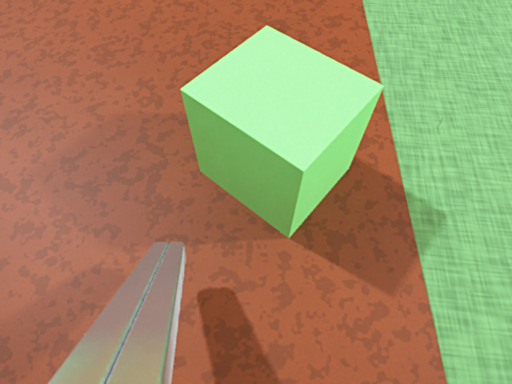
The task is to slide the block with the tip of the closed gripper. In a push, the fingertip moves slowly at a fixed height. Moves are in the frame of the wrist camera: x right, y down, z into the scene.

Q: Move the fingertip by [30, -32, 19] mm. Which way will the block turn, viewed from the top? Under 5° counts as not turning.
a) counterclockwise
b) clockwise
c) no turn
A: c

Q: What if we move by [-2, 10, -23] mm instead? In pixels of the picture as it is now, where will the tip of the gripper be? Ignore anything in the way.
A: [140, 302]
